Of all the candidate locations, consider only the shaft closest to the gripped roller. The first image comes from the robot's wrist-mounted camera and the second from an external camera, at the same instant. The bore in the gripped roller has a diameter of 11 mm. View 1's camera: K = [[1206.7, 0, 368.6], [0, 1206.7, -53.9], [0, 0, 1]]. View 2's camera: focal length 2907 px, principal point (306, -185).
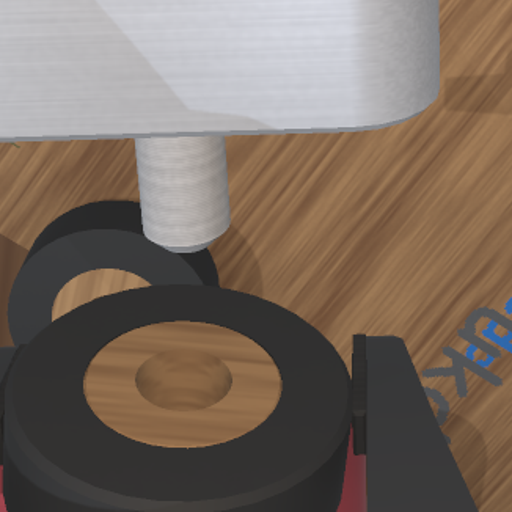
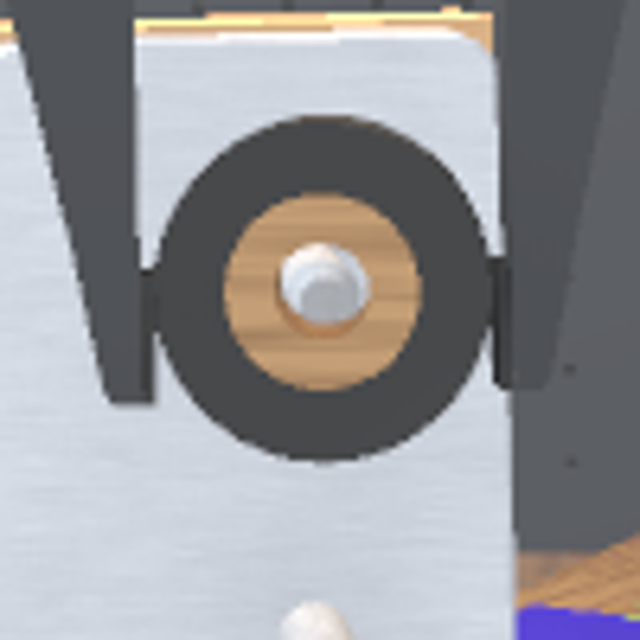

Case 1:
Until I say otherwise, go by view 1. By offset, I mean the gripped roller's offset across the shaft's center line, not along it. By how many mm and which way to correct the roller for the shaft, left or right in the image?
2 mm right

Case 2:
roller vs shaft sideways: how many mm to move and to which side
2 mm, right

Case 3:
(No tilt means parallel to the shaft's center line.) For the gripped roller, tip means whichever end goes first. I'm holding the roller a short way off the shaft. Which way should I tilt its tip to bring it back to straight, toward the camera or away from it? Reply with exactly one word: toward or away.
away

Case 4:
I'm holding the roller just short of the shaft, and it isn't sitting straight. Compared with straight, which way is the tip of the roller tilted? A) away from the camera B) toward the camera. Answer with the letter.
B

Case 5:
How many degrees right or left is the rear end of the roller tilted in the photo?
8° left.

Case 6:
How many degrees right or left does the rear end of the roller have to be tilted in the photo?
8° right.

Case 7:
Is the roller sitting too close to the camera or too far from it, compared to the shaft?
Too close

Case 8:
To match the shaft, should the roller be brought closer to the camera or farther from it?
Farther

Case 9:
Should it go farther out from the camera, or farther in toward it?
Farther out from the camera, 4 mm.
